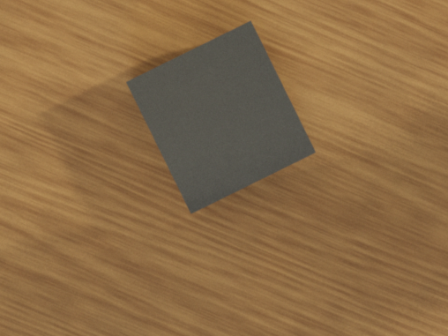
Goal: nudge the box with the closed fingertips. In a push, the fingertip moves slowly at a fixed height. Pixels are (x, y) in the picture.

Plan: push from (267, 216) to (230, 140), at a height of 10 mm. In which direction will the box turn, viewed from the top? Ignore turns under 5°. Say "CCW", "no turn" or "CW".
no turn
